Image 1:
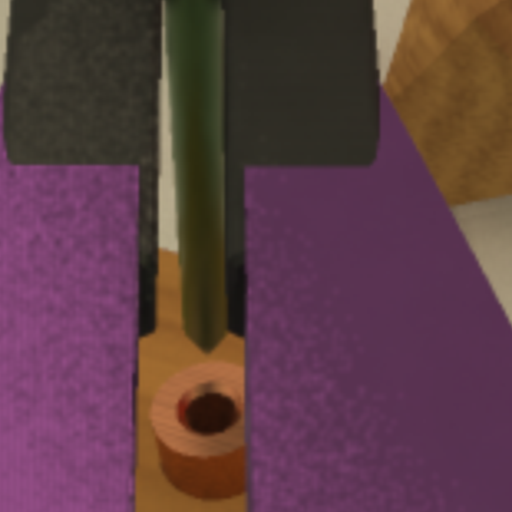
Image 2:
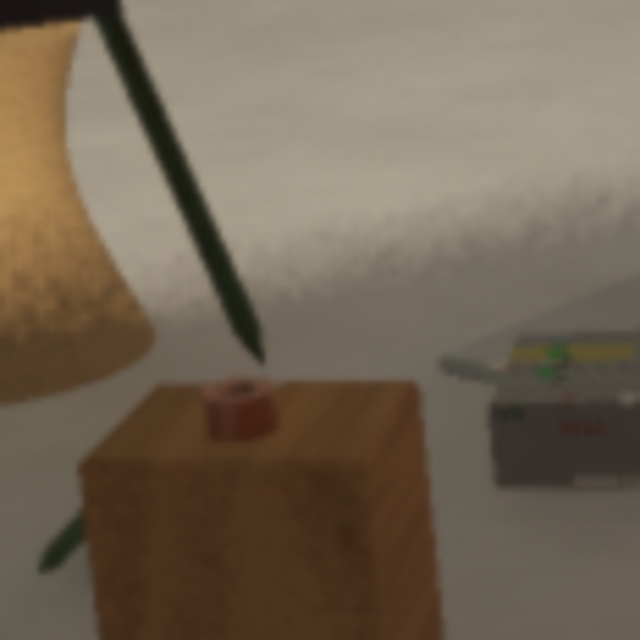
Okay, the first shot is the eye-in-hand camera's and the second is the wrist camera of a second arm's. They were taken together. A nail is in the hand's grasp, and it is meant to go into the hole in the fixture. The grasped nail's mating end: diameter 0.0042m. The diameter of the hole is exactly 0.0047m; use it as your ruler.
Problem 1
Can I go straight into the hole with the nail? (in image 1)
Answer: Not yet. Swing the nail's tail end 3° left and 18° to the far side, pivoting on its lower end. Move the nail 0.8 mm left and 3.9 mm to the near side. Then push it straight in.
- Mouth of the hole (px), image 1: [209, 408]
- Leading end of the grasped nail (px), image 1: [207, 352]
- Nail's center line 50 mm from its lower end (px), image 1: [196, 75]
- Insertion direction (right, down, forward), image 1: [0.12, 0.77, 0.63]
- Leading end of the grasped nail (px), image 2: [263, 365]
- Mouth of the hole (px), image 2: [238, 388]
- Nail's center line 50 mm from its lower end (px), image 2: [128, 61]
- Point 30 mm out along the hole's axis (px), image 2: [216, 186]
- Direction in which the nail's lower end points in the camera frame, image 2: [0.37, 0.88, 0.28]
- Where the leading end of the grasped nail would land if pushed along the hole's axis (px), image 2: [265, 385]
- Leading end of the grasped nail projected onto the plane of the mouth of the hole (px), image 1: [211, 373]
